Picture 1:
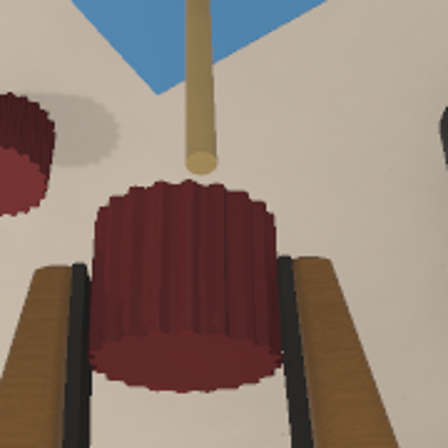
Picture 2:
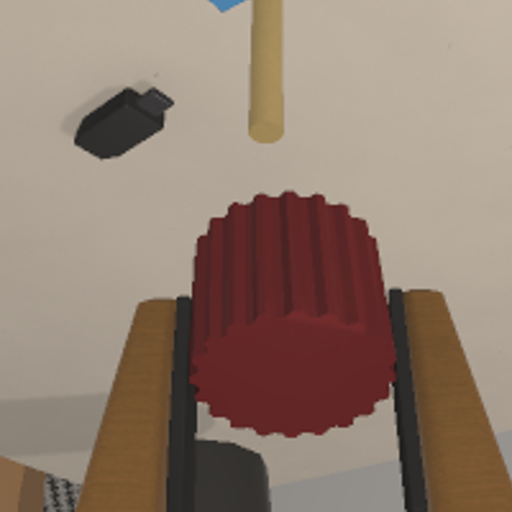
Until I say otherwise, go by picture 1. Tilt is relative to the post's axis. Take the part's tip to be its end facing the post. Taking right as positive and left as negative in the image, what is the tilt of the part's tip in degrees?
2°
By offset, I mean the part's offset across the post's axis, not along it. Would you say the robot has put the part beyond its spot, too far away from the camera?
No
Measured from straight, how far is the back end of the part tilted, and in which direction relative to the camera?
15°, away from the camera
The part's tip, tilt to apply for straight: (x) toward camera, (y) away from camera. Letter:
y
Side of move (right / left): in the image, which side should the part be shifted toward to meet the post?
Right
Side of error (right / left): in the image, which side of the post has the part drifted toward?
Left
